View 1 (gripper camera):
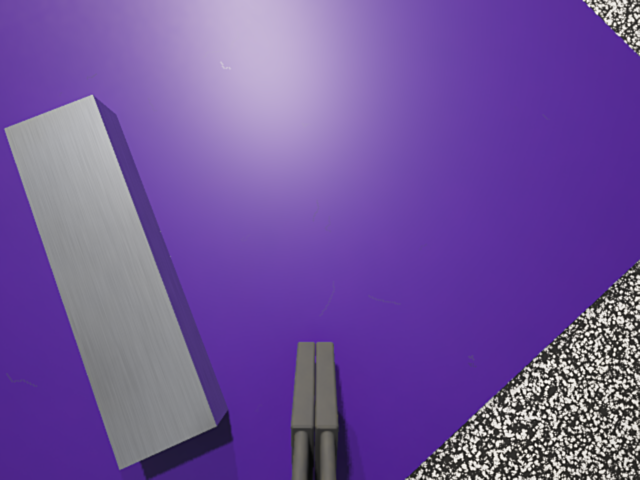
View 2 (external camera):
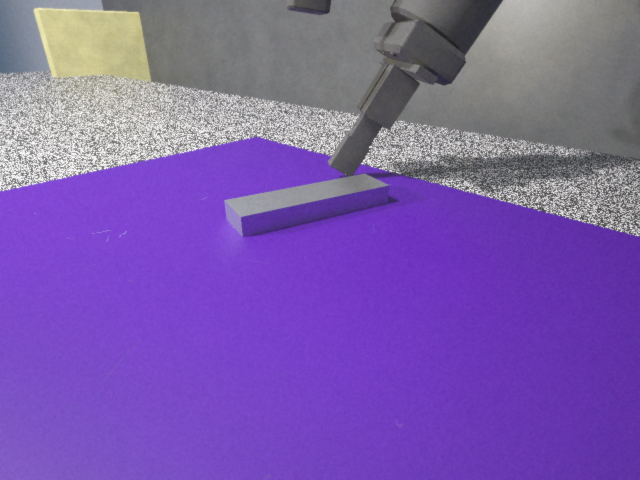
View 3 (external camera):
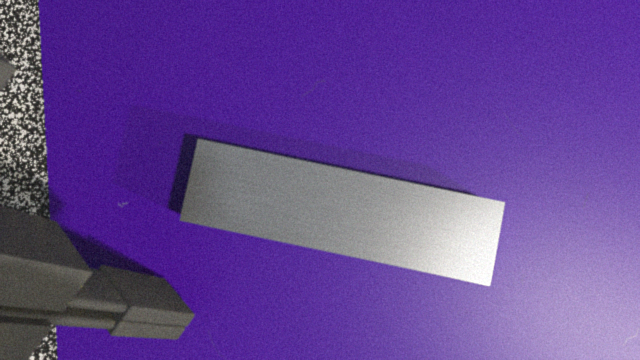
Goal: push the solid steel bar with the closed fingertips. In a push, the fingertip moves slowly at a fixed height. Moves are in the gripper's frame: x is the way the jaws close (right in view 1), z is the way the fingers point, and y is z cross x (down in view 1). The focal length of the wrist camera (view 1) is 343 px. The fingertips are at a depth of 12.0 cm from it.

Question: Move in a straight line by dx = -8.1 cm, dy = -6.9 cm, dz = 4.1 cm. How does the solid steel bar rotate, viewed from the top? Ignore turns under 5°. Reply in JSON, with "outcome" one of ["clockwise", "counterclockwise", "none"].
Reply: {"outcome": "counterclockwise"}
